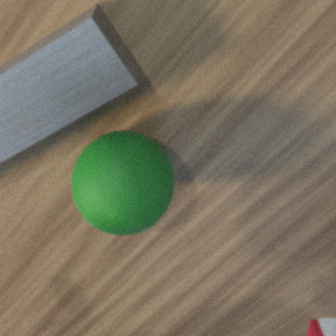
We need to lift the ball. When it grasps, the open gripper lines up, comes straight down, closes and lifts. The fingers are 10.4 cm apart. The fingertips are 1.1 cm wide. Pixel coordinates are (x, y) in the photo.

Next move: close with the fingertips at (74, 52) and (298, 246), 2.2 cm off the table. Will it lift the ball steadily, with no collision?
No
